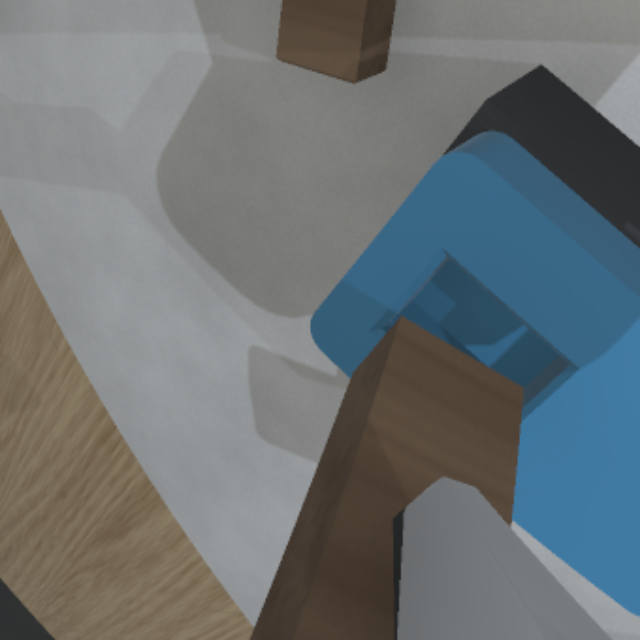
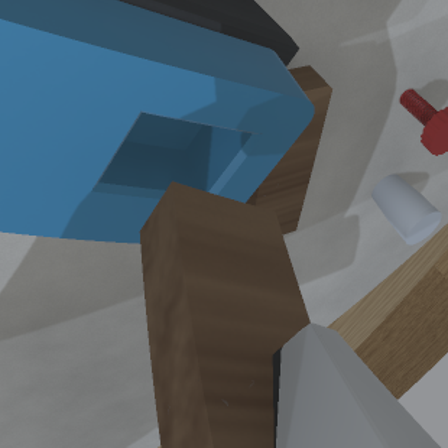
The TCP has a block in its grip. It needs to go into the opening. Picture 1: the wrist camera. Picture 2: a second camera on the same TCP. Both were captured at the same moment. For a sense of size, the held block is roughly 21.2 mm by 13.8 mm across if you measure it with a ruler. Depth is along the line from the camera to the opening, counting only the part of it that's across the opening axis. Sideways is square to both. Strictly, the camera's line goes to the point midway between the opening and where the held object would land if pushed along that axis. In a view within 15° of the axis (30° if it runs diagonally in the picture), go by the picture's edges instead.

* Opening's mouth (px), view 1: x=469, y=351
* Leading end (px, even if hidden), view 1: x=438, y=377
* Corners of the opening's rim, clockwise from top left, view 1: x=443, y=259, x=568, y=368, x=494, y=435, x=378, y=332
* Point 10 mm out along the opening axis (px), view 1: x=448, y=379
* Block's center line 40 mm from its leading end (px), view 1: x=384, y=599
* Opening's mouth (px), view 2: x=179, y=163
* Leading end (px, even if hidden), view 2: x=207, y=218
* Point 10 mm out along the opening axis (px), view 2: x=197, y=201
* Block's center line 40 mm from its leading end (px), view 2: x=247, y=414
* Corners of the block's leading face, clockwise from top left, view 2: x=173, y=182, x=268, y=210, x=236, y=250, x=145, y=226
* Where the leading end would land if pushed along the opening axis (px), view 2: x=183, y=167
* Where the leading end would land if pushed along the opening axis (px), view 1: x=467, y=340

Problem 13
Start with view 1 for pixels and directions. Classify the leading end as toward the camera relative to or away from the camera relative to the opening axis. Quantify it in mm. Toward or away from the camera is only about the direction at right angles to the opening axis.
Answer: Toward, 1.3 mm

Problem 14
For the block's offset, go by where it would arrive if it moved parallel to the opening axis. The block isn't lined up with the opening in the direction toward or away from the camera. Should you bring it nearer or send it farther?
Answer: Farther

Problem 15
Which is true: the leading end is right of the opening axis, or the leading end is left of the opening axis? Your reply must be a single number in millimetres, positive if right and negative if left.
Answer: -1.4

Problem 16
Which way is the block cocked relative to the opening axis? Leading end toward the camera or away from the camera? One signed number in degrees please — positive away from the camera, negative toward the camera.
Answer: -3

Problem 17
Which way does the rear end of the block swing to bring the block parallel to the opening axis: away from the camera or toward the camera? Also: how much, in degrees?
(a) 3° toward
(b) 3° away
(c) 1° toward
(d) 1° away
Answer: a

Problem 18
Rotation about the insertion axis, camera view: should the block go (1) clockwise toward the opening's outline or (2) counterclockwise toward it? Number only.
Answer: 1

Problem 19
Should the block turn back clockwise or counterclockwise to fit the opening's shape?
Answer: clockwise
